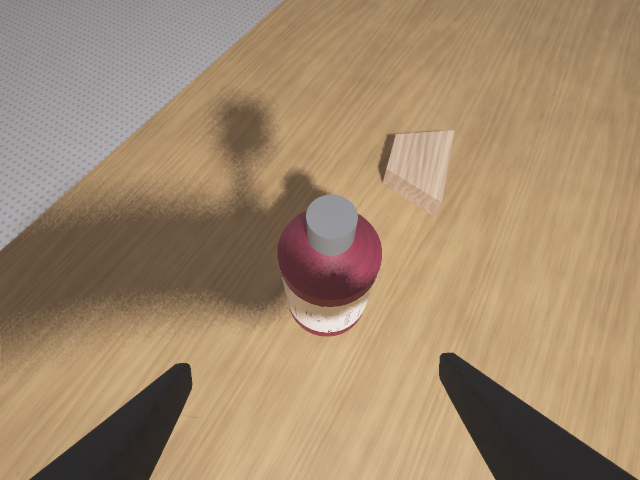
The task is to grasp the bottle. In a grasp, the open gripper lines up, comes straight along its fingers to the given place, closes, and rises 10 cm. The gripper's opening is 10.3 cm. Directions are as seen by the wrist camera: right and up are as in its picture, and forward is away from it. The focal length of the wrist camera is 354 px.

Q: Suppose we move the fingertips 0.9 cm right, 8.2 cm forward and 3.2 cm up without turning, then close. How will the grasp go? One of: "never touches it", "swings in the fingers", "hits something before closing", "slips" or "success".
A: success
